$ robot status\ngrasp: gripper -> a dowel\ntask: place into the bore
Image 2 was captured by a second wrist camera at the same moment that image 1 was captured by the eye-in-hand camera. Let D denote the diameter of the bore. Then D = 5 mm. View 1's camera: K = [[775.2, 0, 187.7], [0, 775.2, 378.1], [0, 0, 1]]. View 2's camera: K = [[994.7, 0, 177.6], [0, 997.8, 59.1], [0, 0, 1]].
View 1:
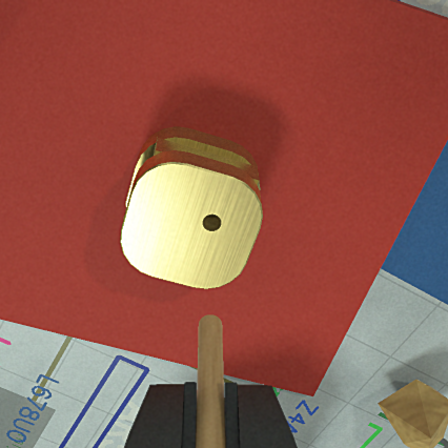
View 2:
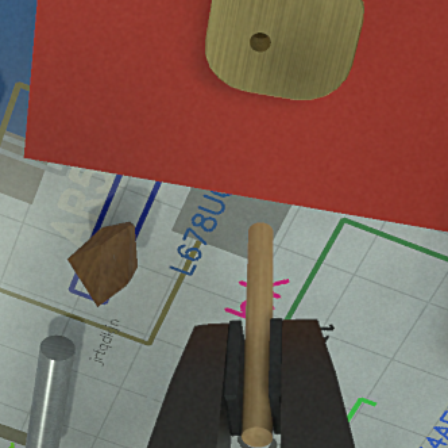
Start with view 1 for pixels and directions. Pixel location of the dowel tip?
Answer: (210, 325)

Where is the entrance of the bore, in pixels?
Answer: (211, 222)

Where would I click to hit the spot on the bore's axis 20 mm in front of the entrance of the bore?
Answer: (211, 262)

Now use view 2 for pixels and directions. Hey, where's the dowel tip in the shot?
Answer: (260, 231)

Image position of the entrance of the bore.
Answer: (260, 42)

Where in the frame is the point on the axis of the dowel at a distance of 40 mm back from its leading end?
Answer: (257, 414)

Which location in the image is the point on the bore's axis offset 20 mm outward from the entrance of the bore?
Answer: (258, 81)

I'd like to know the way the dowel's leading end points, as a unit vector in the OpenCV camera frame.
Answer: [0.08, -0.54, 0.84]

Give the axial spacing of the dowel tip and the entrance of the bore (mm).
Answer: 61 mm

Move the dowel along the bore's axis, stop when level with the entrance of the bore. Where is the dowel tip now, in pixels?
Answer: (265, 80)

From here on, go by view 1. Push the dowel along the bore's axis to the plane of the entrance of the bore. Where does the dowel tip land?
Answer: (211, 186)

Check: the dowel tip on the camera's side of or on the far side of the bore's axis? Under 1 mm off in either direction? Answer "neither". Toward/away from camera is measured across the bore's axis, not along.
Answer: camera's side

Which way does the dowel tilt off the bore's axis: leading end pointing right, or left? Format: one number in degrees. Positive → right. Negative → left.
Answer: 0

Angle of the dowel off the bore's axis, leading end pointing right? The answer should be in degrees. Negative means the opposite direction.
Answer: 0

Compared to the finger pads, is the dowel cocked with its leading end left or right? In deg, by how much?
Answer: 0°

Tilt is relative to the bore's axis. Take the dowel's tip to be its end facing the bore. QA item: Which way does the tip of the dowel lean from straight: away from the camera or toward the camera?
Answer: The tip leans 7° away from the camera.

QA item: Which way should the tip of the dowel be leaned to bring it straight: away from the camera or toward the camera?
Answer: The tip should be leaned 7° toward the camera.

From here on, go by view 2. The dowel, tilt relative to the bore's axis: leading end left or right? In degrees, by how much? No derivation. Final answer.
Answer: left, 1°

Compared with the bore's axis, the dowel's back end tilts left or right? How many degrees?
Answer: right, 1°
